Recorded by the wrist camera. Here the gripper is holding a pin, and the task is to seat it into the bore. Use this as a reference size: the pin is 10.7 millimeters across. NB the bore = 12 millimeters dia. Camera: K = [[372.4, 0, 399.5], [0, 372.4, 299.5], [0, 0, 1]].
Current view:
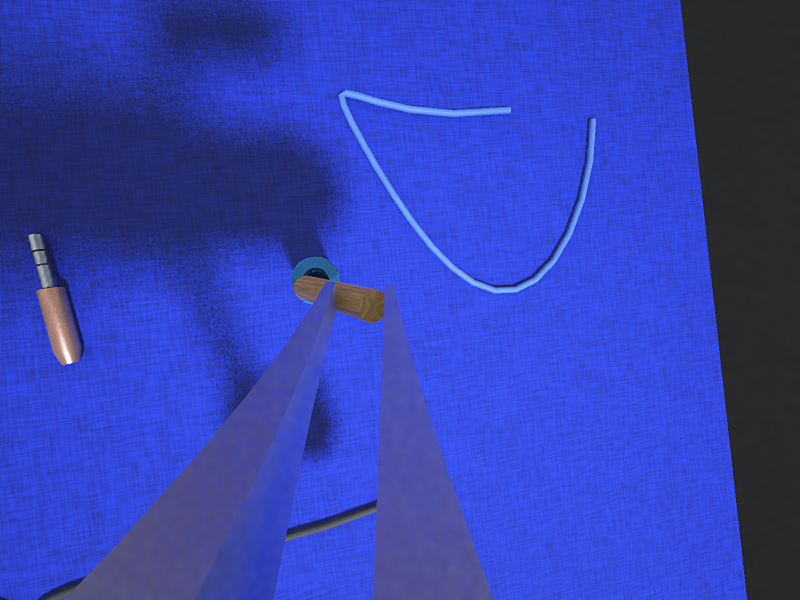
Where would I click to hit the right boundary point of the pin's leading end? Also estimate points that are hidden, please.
(317, 287)
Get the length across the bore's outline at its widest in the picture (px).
27
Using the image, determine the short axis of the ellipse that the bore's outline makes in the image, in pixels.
26
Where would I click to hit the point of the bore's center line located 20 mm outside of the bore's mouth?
(314, 277)
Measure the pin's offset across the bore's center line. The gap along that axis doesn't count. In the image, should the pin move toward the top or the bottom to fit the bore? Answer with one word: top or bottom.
top
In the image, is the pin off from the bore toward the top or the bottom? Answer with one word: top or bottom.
bottom
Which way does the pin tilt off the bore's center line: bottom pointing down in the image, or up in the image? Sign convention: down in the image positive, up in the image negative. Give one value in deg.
-8
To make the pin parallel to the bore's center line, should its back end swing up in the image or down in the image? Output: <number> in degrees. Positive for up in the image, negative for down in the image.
8
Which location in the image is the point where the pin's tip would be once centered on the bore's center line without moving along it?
(315, 279)
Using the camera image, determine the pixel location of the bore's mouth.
(315, 280)
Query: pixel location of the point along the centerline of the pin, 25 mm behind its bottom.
(328, 294)
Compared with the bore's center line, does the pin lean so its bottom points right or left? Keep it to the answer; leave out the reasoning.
left
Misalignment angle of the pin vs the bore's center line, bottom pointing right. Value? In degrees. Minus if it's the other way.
-24
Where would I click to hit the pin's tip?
(305, 287)
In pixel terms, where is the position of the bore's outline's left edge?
(302, 280)
